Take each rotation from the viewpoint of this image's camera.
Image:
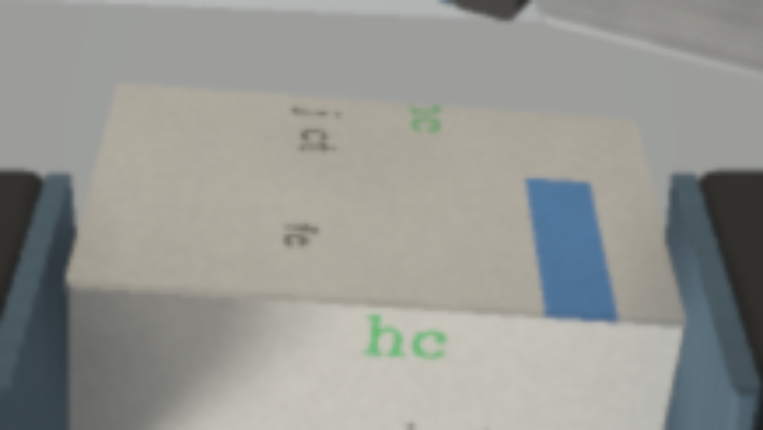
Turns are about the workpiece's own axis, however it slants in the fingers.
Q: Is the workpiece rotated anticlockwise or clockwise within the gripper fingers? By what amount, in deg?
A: clockwise, 4.6 degrees
